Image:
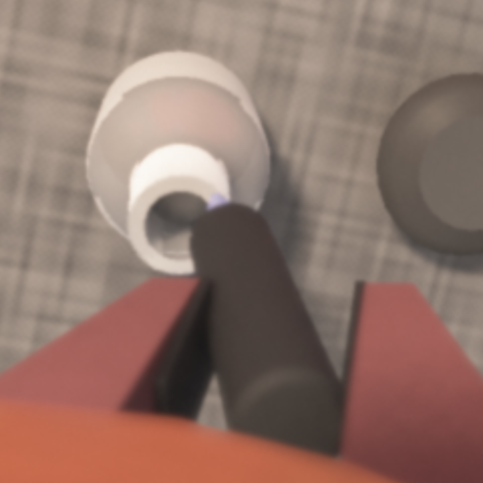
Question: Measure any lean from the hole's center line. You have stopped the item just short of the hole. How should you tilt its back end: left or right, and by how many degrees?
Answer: Left, 3°
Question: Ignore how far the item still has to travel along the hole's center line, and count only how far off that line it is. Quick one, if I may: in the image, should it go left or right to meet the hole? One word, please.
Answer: left
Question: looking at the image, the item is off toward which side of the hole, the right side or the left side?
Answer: the right side
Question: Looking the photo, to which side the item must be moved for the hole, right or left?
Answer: Left
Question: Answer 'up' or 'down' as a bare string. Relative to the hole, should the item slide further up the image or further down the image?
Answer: down
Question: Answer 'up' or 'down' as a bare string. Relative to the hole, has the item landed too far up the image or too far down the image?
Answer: up
